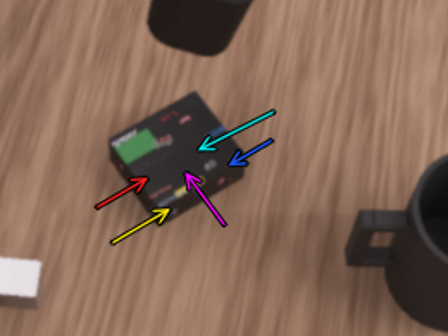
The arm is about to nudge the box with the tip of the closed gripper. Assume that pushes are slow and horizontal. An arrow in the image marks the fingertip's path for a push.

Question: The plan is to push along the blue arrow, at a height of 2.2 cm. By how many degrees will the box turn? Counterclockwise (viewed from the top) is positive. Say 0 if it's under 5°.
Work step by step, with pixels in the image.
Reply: The push goes from (271, 140) to (230, 164).
In the image, it goes mostly left.
The center of mass is at (177, 158). Projected to the push's height, it's at (177, 153).
The push's line passes below the center of mass.
Pushing left, below the center of mass, turns it clockwise.
Answer: -15
